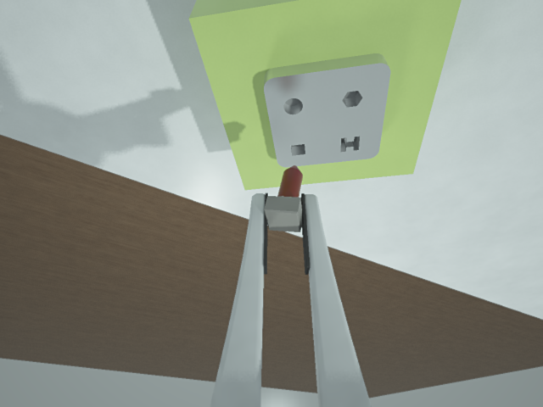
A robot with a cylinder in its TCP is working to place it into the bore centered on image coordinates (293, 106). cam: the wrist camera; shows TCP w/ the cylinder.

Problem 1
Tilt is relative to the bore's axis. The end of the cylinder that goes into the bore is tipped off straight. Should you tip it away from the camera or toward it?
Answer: toward
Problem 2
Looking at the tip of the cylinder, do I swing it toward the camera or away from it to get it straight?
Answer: Toward
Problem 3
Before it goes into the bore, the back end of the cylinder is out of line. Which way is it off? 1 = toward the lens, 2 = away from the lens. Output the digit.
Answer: 1
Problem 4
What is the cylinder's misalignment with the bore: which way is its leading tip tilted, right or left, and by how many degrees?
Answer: Right, 11 degrees
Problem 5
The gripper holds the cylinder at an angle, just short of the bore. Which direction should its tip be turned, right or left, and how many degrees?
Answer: Left, 11 degrees
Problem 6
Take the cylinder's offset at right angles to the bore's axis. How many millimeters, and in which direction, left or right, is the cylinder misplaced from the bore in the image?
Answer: 1.2 mm, left
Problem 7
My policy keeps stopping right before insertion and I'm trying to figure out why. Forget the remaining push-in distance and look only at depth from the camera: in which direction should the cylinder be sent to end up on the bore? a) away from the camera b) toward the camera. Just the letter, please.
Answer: b
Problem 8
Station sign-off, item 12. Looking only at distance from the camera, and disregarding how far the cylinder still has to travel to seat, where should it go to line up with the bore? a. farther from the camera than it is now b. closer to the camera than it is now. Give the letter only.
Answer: b
